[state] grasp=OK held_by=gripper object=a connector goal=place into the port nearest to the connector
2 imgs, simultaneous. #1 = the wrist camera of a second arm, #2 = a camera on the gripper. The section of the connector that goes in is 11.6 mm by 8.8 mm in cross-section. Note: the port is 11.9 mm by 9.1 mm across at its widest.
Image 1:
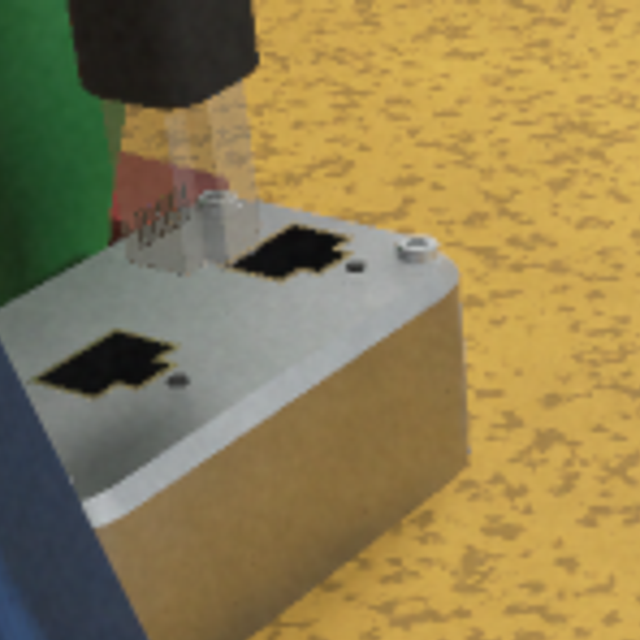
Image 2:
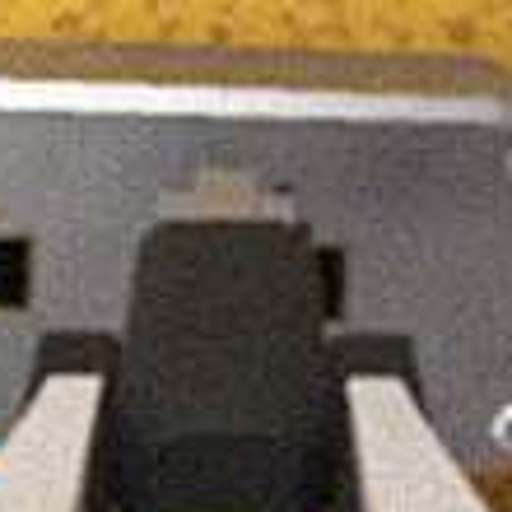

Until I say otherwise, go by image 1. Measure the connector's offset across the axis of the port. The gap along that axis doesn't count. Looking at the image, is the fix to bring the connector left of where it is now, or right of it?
The fix is to bring it left.
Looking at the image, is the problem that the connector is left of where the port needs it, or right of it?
It's right of it.
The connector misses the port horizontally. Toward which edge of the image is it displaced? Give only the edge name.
right
